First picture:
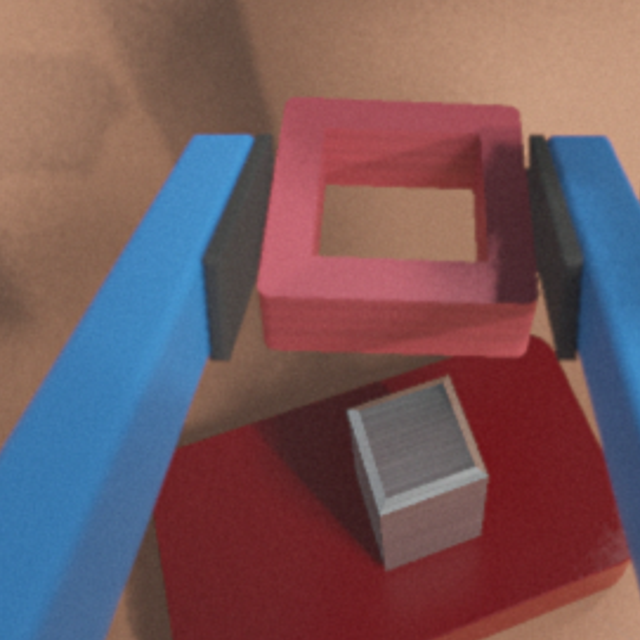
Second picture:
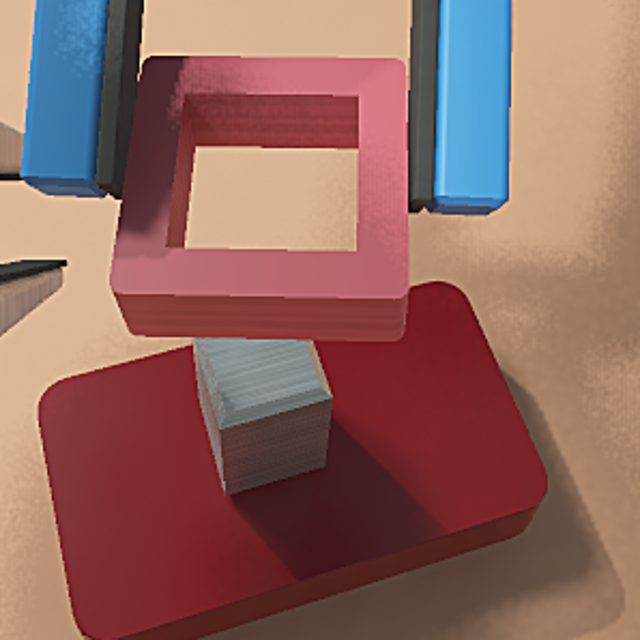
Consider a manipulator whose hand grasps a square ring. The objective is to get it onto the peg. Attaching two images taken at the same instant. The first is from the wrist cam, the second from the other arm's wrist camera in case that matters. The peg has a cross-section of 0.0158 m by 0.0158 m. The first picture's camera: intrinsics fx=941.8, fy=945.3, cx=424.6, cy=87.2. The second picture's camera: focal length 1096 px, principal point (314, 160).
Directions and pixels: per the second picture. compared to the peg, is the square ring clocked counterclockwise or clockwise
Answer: clockwise

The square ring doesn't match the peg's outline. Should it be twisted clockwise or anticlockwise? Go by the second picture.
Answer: anticlockwise

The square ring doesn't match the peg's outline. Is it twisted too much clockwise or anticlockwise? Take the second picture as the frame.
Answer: clockwise

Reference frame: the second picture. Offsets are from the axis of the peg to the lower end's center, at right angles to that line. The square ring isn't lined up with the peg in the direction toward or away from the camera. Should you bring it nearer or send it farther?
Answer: Farther

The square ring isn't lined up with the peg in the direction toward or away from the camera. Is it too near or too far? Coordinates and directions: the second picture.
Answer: Too near

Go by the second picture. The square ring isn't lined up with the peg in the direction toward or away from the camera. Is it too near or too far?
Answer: Too near

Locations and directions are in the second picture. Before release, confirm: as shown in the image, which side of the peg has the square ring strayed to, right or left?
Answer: Right

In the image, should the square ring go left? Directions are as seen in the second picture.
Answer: Yes

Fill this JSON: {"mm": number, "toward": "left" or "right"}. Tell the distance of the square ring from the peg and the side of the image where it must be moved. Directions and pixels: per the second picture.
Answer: {"mm": 1, "toward": "left"}

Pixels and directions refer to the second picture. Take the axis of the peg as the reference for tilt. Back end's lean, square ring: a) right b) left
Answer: b

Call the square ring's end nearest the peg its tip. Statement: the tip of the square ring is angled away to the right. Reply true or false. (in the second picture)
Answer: true

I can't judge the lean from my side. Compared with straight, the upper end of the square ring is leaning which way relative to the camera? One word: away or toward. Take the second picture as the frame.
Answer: toward
